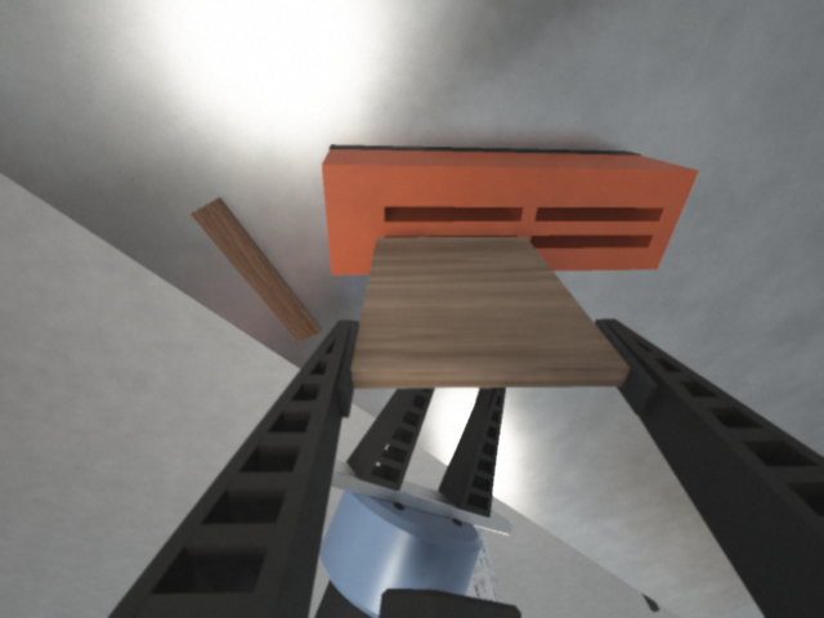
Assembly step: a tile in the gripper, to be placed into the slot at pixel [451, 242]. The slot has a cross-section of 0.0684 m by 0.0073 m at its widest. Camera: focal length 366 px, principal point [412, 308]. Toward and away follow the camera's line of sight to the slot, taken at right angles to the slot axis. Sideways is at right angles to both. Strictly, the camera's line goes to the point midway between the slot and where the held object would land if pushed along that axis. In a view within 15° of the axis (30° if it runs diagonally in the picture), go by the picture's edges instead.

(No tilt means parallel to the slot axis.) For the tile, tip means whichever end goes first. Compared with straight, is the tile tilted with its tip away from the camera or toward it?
It's tilted with its tip away from the camera.
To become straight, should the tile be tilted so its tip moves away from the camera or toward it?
It should be tilted so its tip moves toward the camera.
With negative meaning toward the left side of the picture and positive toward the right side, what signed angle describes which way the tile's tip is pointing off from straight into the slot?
+5°
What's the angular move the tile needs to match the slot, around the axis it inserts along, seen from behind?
2 degrees clockwise
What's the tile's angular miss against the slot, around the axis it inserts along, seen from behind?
2 degrees counterclockwise
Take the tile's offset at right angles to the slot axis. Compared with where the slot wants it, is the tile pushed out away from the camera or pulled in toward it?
Pulled in
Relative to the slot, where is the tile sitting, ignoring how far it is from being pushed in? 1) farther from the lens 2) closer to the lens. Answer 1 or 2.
2
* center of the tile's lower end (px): [450, 243]
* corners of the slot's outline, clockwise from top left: [384, 236], [517, 235], [515, 248], [384, 250]
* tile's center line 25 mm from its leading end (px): [457, 266]
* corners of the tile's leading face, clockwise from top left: [376, 237], [525, 236], [523, 249], [377, 250]
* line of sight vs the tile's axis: 22 deg
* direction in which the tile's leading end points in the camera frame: [-0.01, -0.52, 0.85]
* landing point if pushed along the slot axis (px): [443, 229]
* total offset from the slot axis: 8.4 mm
